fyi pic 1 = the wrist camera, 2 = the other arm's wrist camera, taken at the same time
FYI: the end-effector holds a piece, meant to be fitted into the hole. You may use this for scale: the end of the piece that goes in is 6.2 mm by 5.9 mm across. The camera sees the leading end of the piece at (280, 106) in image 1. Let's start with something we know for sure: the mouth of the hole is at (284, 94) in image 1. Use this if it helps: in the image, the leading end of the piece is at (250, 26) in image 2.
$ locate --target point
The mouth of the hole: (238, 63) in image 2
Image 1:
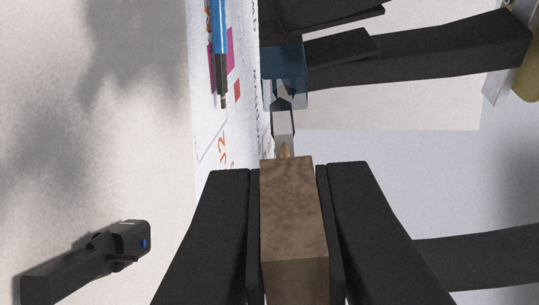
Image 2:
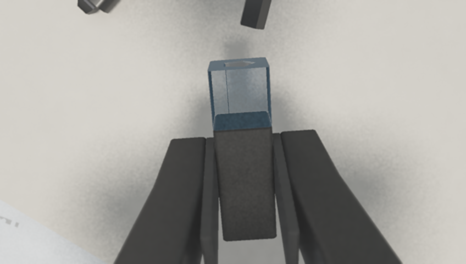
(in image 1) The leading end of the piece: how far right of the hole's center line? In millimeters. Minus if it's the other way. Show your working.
Tip at (280, 106), hole at (284, 94)
Gap along the axis ≈ 8.2 mm
Pushed straight in, it lands at (279, 86)
Its miss has a component of 5.2 px left
Scale that way ≈ 3.39 px/mm
Offset = 5.2 / 3.39 = 1.5 mm
Answer: -1.5

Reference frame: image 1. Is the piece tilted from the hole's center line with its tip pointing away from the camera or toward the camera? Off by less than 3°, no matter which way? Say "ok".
Away

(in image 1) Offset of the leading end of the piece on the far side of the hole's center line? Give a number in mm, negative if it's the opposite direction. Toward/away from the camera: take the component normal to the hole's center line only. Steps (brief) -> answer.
Image 1: tip at (280, 106), hole at (284, 94)
Image 2: tip at (250, 26), hole at (238, 63)
Let g be the gap along the axis, d the offset away from image 1's camera, and s the offset to the right in image 1
s ≈ -1.5 mm
In image 1 it looks 3.2 mm out along the axis: 0.7 g + 0.71 d + 0.01 s = 3.2
In image 2 it looks 3.5 mm across the axis (right is positive): -1.0 d + 0.01 s = 3.5
Solving: g = 8.2 mm, d = -3.5 mm
Answer: -3.5

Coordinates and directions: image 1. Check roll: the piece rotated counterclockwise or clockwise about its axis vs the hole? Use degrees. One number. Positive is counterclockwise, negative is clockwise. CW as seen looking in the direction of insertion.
1
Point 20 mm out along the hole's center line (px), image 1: (289, 146)
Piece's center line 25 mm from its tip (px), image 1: (285, 156)
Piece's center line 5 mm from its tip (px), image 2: (256, 5)
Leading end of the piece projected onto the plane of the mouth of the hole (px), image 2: (252, 61)

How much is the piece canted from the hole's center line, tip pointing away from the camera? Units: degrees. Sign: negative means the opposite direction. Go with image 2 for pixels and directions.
0

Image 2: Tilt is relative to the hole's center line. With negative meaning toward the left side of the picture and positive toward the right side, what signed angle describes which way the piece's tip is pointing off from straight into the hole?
-18°

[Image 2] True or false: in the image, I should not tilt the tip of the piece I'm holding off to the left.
True
